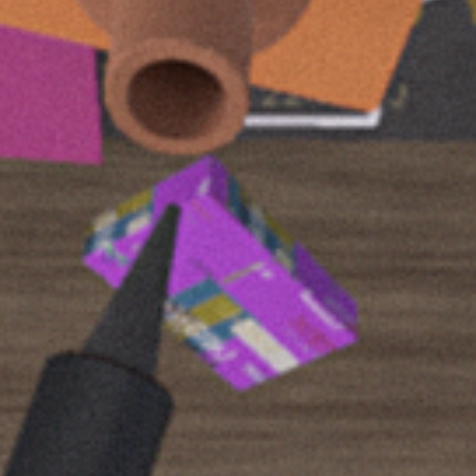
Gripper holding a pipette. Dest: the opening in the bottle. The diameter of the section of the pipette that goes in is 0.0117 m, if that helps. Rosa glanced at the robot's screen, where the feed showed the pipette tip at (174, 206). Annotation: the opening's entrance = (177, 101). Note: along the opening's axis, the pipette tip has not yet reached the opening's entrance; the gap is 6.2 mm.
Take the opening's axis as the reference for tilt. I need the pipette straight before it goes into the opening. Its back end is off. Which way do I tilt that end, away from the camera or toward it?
Toward the camera.
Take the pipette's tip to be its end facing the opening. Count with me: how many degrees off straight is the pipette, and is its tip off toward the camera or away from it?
21.4 degrees, toward the camera.
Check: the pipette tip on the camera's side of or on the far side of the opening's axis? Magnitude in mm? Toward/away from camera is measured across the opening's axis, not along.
13.9 mm to the far side
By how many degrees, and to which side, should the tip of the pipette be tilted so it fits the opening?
13.8° to the left
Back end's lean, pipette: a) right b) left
b
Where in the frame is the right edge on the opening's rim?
(228, 107)
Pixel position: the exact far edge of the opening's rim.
(173, 140)
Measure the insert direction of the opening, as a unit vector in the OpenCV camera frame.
[0.00, -0.85, 0.52]
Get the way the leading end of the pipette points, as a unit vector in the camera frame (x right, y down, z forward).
[0.29, -0.93, 0.21]
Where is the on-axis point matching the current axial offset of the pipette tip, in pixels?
(174, 131)
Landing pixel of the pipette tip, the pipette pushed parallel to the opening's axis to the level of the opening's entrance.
(176, 176)
